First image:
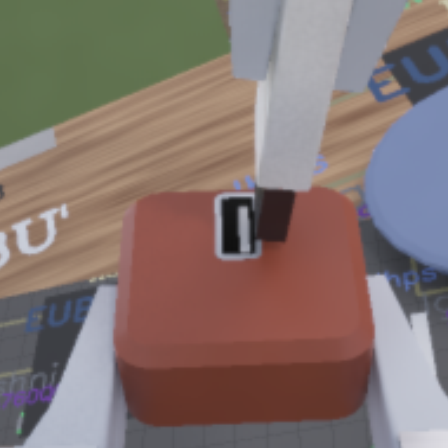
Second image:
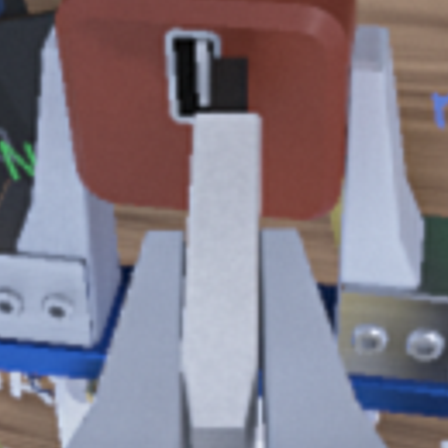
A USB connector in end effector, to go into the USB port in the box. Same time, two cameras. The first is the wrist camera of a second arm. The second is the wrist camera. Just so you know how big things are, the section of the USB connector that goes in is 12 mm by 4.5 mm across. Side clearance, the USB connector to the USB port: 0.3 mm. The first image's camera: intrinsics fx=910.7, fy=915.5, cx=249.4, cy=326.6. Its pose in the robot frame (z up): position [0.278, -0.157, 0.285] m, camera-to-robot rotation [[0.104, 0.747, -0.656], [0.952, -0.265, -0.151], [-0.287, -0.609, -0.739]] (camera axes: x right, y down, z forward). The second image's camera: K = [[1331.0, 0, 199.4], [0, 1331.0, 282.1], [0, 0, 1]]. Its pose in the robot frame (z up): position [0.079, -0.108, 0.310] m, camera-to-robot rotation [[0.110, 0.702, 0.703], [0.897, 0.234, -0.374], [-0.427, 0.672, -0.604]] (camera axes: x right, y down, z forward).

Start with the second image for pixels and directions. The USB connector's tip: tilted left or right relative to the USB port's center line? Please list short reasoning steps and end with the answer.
Tip at x=230, y=94
50 mm back along its center line: x=219, y=435
If it were straight, that would be at x=149, y=417
The difference has a component of 72.2 px right
At about 10.32 px/mm, that's 72.2 / 10.32 = 7.0 mm
Its rear end leans asin(7.0 / 50) = 8° that way, so its tip points left
Final answer: left
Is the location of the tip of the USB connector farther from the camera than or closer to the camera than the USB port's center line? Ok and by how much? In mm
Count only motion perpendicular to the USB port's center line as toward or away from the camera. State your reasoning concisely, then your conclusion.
The second image: tip at x=230, y=94, USB port at x=195, y=78
The first image: tip at x=269, y=213, USB port at x=238, y=225
Let g be the gap along the axis, d the offset away from the second image's camera, and s the offset to the right in the second image
s ≈ 4.6 mm
In the second image it looks 0.7 mm out along the axis: 0.63 g + 0.77 d - 0.02 s = 0.7
In the first image it looks 1.6 mm out along the axis: 0.73 g - 0.66 d - 0.16 s = 1.6
Solving: g = 2.4 mm, d = -0.9 mm
Final answer: 0.9 mm closer
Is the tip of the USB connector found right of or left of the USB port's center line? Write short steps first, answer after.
Tip at x=230, y=94, USB port at x=195, y=78
Gap along the axis ≈ 2.4 mm
Pushed straight in, it lands at x=233, y=82
Its miss has a component of 37.7 px right
Scale that way ≈ 8.12 px/mm
Offset = 37.7 / 8.12 = 4.6 mm
Final answer: right
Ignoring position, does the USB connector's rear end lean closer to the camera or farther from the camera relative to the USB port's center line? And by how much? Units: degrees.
1 deg farther
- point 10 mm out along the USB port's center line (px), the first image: x=235, y=173
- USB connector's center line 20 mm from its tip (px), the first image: x=289, y=103
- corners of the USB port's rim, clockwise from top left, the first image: x=220, y=197, x=253, y=196, x=256, y=254, x=221, y=255
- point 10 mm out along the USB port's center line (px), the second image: x=180, y=130
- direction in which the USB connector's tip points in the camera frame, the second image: [0.04, -0.75, 0.66]
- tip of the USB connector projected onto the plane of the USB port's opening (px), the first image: x=269, y=224
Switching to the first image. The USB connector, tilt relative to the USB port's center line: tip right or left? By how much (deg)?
8 deg left
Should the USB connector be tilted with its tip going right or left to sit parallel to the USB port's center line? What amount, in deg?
8 deg right
